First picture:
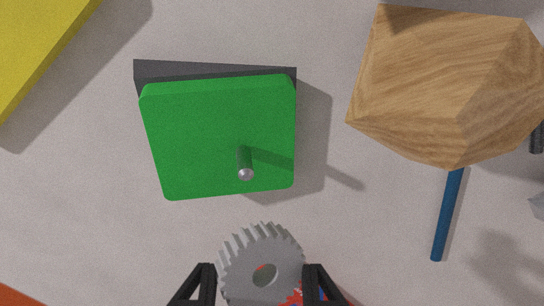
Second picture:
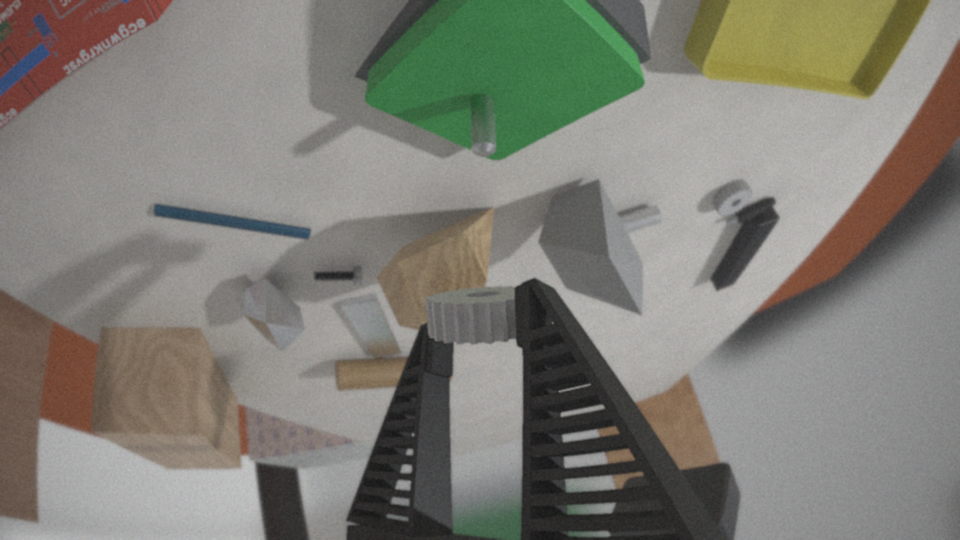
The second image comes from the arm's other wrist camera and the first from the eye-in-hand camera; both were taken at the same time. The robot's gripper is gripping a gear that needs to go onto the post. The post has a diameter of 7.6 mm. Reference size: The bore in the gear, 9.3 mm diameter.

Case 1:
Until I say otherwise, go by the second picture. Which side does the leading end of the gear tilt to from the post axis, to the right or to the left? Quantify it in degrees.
2° left
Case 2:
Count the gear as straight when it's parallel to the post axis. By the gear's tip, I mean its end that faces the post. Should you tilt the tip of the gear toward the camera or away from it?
away
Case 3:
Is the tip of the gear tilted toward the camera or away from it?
toward
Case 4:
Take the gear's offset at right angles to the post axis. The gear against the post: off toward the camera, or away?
toward the camera
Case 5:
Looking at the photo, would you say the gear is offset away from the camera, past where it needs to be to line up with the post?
No
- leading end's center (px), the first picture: (256, 259)
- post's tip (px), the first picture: (246, 177)
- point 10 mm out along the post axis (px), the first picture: (248, 191)
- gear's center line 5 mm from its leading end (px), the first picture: (260, 267)
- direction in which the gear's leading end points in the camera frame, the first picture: [-0.36, -0.29, 0.89]
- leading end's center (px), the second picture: (483, 294)
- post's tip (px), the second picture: (483, 154)
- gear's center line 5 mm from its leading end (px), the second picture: (484, 312)
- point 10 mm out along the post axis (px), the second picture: (484, 182)
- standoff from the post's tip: 44.3 mm
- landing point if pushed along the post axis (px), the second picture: (479, 151)
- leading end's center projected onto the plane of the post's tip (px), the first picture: (246, 180)
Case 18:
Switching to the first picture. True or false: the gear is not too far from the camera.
False
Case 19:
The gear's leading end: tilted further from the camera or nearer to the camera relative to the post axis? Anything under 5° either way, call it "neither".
further
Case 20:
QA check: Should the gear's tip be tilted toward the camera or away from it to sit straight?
The tip should be tilted 16° toward the camera.
